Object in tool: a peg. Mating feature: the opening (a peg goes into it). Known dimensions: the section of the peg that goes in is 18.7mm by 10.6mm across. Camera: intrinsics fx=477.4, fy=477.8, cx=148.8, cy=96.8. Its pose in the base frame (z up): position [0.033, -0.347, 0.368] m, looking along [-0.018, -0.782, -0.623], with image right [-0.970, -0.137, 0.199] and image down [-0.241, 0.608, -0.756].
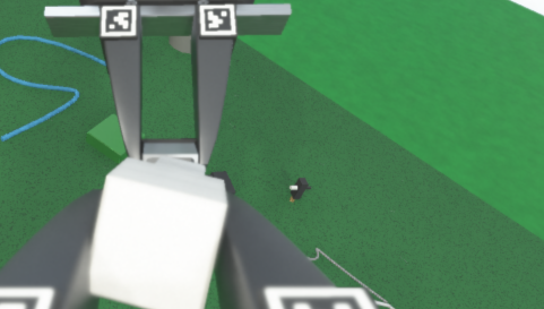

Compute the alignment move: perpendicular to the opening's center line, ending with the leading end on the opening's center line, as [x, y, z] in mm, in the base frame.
[3.7, 0.4, -0.7]
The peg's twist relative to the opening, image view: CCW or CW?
CW
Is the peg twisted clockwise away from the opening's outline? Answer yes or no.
Yes
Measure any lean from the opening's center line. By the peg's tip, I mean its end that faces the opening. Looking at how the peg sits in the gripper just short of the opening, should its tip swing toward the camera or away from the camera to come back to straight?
Its tip should swing 7° toward the camera.
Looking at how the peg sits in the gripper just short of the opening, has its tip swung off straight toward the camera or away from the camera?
Its tip has swung 7° away from the camera.
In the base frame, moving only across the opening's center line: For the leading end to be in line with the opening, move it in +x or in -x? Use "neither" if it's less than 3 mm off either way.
+x
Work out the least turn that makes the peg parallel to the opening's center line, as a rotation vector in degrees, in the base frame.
[-5, -4, 7]
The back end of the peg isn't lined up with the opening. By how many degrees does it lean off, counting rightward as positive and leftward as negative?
-6°
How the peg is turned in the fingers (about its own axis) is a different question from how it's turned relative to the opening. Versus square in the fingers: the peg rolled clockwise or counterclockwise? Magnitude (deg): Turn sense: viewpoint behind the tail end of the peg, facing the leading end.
13° clockwise
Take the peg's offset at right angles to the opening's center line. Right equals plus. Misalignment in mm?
3.8 mm
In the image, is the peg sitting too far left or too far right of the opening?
Right
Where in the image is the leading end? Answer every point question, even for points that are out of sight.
[180, 172]
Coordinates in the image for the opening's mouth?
[170, 171]
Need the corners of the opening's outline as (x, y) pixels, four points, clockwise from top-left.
[146, 157], [194, 157], [194, 184], [146, 185]
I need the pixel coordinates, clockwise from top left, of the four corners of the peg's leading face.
[162, 157], [202, 167], [198, 187], [158, 177]
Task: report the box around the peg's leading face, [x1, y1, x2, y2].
[158, 157, 202, 187]
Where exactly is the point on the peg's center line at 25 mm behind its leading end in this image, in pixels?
[175, 185]
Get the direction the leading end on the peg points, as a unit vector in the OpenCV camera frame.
[0.13, -0.03, 0.99]
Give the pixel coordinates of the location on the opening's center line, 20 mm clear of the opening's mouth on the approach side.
[172, 187]
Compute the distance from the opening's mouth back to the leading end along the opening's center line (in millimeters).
1.6
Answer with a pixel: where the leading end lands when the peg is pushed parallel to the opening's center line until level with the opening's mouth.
[180, 171]
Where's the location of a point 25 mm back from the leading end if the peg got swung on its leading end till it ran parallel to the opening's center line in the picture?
[183, 193]
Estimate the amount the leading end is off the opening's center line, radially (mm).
3.8
